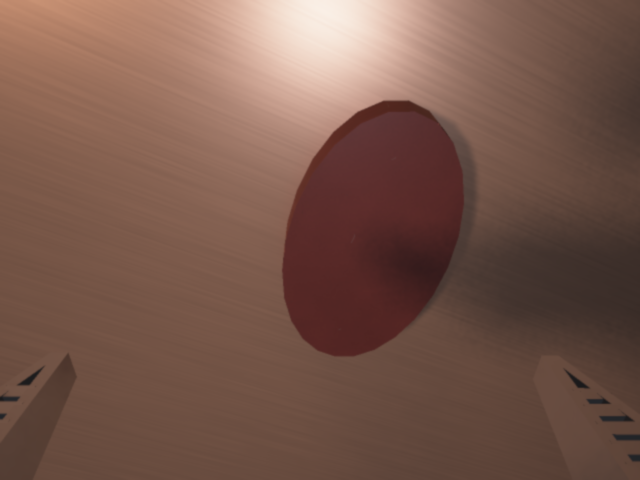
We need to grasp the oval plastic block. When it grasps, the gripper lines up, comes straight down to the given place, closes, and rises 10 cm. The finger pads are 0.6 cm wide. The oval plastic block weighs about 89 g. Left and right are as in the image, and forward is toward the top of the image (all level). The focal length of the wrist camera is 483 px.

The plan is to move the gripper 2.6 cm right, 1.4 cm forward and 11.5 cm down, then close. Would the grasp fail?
Yes

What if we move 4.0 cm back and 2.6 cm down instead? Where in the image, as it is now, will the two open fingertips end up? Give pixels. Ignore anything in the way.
(151, 397) and (467, 399)

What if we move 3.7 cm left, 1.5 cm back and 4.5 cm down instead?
(22, 283) and (335, 286)

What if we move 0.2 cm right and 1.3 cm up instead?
(53, 423) and (580, 425)
